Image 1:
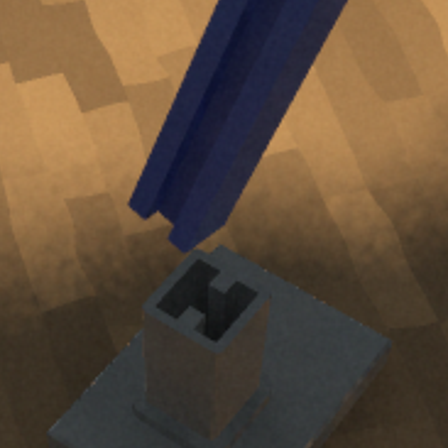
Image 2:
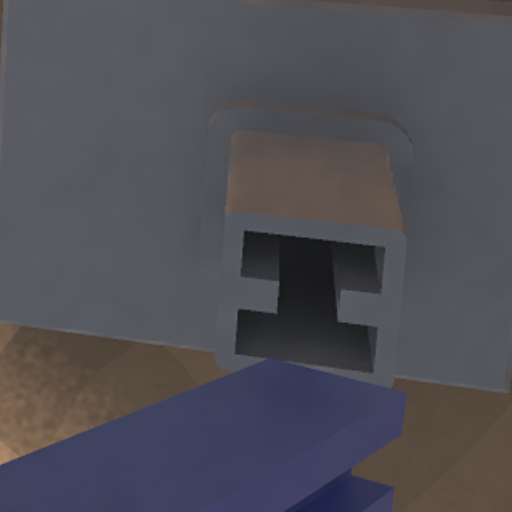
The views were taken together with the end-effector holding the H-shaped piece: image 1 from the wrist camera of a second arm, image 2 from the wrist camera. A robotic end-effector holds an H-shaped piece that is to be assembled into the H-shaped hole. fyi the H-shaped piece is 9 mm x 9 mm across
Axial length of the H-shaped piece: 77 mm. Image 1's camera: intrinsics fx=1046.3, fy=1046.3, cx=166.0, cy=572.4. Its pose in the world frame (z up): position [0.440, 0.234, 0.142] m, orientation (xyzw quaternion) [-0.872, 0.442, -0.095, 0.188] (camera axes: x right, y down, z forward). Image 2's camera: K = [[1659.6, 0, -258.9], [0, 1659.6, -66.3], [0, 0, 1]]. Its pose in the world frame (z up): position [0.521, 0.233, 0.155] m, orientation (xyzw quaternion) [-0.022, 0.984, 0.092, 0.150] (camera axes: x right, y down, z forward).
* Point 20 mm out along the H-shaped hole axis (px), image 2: [315, 422]
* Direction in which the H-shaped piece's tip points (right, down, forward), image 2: [0.57, 0.09, 0.82]
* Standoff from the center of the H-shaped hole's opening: 13.8 mm
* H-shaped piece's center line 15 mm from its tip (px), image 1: [228, 111]

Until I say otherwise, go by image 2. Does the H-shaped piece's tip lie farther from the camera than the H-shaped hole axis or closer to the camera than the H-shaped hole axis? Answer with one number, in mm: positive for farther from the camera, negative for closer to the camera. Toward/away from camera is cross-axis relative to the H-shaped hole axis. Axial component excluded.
4.3

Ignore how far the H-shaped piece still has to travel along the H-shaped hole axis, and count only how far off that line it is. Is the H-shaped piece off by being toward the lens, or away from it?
Away from the lens, 4.3 mm.
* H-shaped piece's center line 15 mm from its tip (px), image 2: [257, 483]
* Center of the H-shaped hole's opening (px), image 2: [308, 301]

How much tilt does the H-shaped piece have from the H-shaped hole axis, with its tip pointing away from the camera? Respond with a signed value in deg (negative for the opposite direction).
16
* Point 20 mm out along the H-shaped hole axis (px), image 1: [213, 186]
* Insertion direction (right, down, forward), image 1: [0.00, 0.41, 0.91]
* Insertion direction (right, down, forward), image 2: [0.30, -0.17, 0.94]
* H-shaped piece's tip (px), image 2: [328, 441]

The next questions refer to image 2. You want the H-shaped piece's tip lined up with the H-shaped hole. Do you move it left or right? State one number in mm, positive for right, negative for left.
-0.7

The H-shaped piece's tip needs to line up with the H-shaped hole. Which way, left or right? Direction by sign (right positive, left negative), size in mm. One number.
-0.7
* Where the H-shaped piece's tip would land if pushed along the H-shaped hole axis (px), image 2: [322, 356]
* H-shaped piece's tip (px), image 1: [176, 215]

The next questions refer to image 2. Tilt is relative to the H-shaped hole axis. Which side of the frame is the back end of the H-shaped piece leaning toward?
Left

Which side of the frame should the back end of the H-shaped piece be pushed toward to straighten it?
Right
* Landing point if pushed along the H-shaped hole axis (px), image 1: [175, 291]
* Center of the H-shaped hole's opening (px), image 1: [207, 299]
